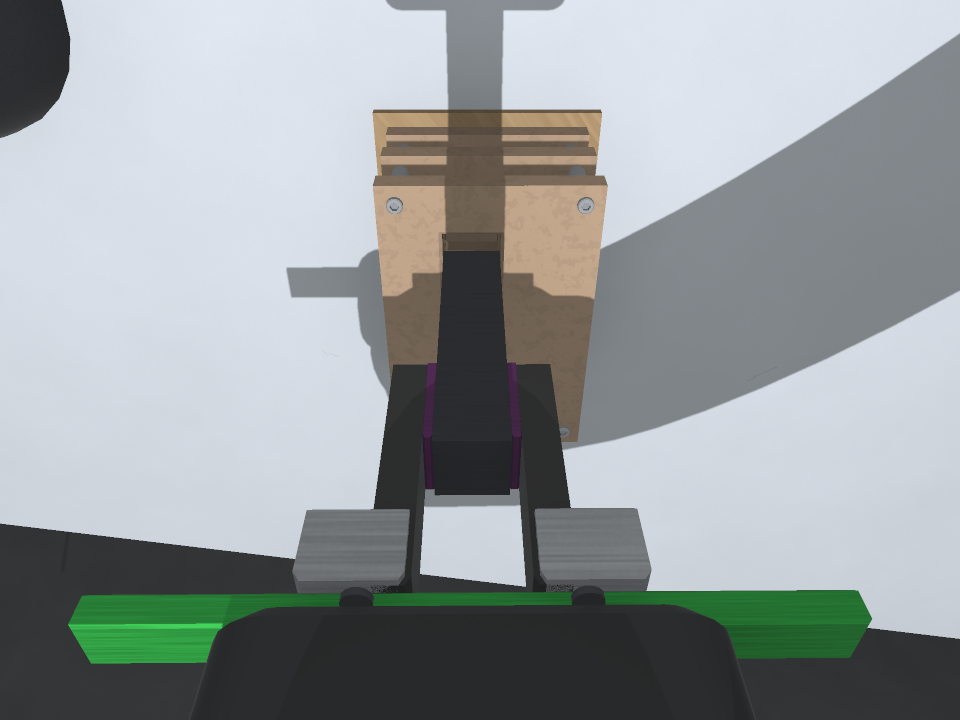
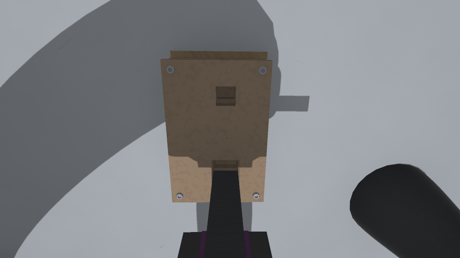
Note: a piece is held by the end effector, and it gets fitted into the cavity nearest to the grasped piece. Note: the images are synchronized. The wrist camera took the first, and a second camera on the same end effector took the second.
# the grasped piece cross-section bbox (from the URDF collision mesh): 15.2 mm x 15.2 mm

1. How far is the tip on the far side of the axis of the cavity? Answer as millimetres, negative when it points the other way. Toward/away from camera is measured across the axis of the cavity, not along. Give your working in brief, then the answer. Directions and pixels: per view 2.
View 2: tip at [225, 181], cavity at [225, 172]
View 1: tip at [471, 274], cavity at [471, 261]
Let g be the gap along the axis, d the offset away from view 2's camera, and s the offset to the right in view 2
s ≈ 0.0 mm
In view 2 it looks 5.3 mm out along the axis: 0.5 g + 0.87 d = 5.3
In view 1 it looks 3.7 mm out along the axis: 0.5 g - 0.87 d = 3.7
Solving: g = 9.0 mm, d = 0.9 mm
Final answer: 0.9

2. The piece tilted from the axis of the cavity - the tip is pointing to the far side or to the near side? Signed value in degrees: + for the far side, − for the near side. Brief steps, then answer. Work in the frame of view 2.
Tip at [225, 181]
50 mm back along its center line: [225, 246]
If it were straight, that would be at [225, 246]
The difference has a component of 0.0 px to the far side
At about 1.87 px/mm, that's 0.0 / 1.87 = 0.0 mm
Its rear end leans asin(0.0 / 50) = 0° that way
Final answer: 0

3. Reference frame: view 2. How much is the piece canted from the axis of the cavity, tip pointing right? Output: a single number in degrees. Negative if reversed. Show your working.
Tip at [225, 181]
50 mm back along its center line: [225, 246]
If it were straight, that would be at [225, 246]
The difference has a component of 0.0 px right
At about 2.39 px/mm, that's 0.0 / 2.39 = 0.0 mm
Its rear end leans asin(0.0 / 50) = 0° that way
Final answer: 0

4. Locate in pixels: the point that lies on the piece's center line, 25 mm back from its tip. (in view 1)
[471, 326]

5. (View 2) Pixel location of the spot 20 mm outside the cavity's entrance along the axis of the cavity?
[225, 190]

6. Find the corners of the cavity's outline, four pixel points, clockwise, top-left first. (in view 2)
[212, 161], [238, 161], [237, 183], [213, 183]

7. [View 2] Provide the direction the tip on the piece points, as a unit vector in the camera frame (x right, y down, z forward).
[-0.02, -0.32, 0.95]

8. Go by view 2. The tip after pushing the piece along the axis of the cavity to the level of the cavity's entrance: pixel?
[225, 174]

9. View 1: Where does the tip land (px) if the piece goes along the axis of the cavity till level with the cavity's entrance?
[471, 258]

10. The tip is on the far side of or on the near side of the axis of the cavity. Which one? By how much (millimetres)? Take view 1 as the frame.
0.9 mm to the near side

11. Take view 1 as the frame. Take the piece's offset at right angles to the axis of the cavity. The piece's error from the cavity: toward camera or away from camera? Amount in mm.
Toward camera, 0.9 mm.
